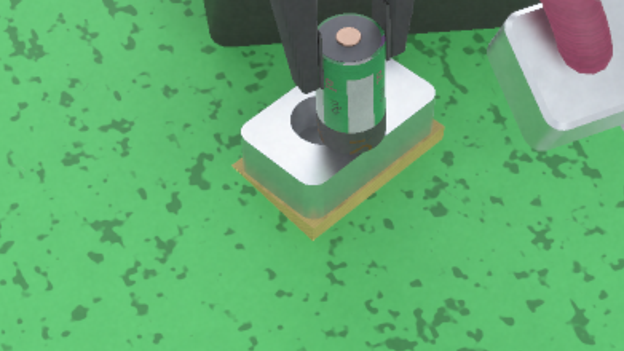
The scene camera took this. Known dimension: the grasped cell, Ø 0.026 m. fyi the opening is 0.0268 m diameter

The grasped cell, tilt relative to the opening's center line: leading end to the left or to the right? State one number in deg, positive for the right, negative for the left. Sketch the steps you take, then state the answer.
Leading end at (351, 128)
50 mm back along its center line: (348, 38)
If it were straight, that would be at (353, 34)
The difference has a component of 4.7 px to the left
At about 2.81 px/mm, that's 4.7 / 2.81 = 1.7 mm
Its rear end leans asin(1.7 / 50) = 2° that way, so its leading end points to the right
So: 2
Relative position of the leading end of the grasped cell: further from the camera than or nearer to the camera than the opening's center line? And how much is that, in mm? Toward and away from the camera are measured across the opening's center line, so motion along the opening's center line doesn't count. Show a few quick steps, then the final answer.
Leading end at (351, 128), opening at (324, 119)
Gap along the axis ≈ 1.8 mm
Pushed straight in, it lands at (351, 132)
Its miss has a component of 12.1 px nearer to the camera
Scale that way ≈ 1.91 px/mm
Offset = 12.1 / 1.91 = 6.3 mm
So: 6.3 mm nearer
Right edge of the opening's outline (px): (359, 120)
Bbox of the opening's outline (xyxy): [290, 94, 359, 145]
